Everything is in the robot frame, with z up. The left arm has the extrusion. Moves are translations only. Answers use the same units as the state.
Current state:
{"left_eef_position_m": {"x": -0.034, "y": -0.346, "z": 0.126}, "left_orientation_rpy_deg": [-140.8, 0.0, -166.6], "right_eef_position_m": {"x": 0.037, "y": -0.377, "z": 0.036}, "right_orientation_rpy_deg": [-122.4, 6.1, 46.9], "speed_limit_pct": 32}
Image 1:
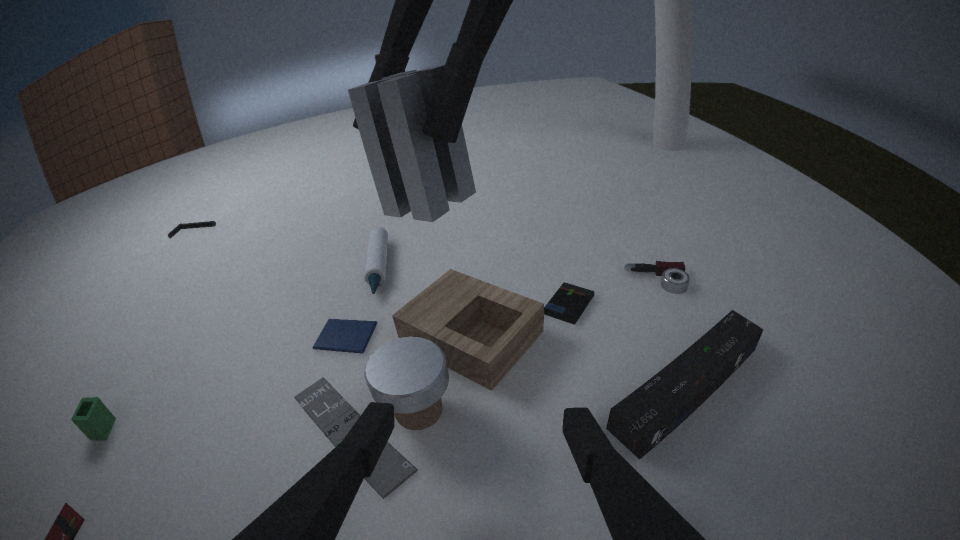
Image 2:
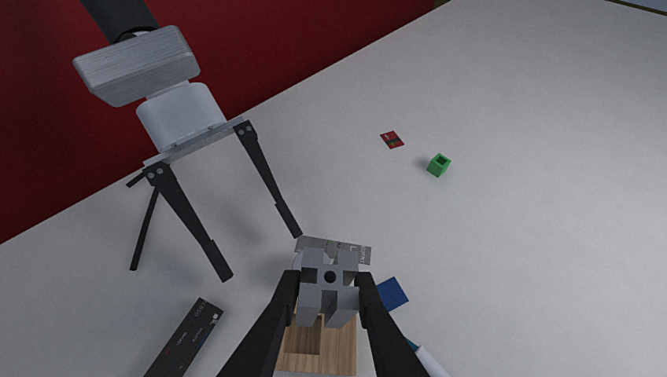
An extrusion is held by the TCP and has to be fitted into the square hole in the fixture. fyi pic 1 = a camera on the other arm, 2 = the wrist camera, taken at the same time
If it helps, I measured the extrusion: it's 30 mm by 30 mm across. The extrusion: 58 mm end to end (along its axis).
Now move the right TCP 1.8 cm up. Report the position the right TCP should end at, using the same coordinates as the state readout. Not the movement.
{"x": 0.037, "y": -0.377, "z": 0.054}
